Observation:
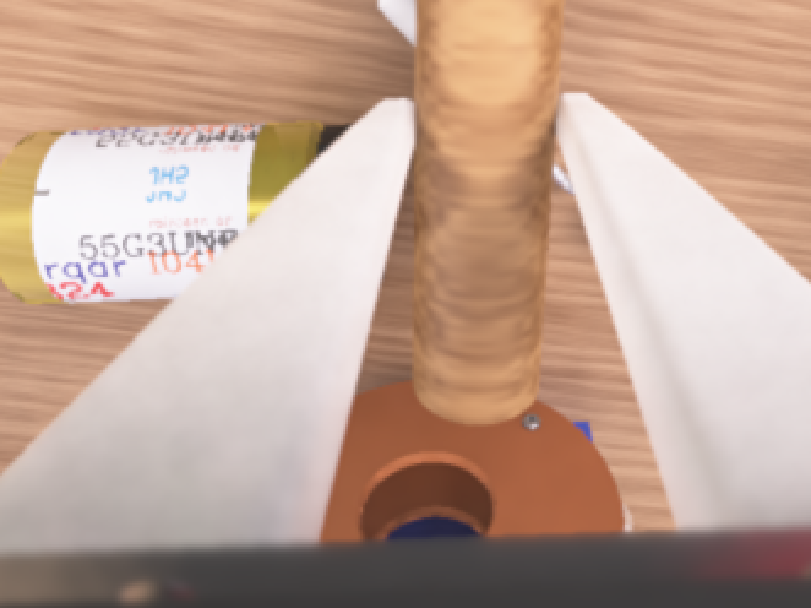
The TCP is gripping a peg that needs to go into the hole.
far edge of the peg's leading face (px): (472, 350)
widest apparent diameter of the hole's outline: 133 px
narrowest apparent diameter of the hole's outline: 108 px
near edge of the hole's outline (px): (427, 564)
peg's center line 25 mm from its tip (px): (479, 286)
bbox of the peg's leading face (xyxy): [419, 350, 531, 425]
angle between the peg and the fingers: 86 degrees
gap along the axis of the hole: 24.1 mm
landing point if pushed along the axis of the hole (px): (479, 470)
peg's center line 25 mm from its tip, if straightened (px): (472, 288)
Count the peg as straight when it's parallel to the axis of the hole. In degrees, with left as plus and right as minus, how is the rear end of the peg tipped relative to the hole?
-3°
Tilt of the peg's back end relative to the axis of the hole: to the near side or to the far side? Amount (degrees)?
1 degree to the far side
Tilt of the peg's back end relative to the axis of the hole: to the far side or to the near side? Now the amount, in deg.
1 degree to the far side
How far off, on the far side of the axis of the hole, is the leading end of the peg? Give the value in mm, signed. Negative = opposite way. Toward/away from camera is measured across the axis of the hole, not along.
8.6
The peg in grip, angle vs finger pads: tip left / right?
left
